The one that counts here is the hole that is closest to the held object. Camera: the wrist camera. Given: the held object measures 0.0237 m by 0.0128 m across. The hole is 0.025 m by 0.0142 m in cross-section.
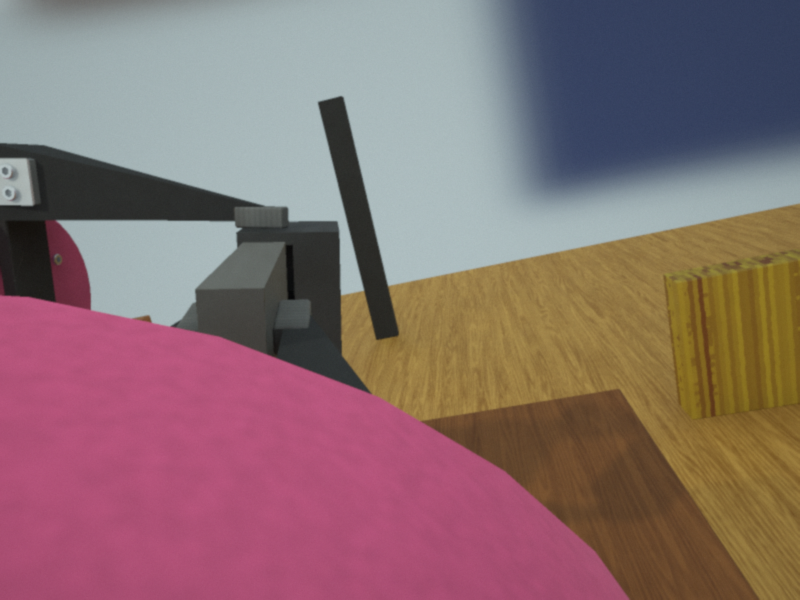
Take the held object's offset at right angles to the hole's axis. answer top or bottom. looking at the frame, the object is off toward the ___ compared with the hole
top
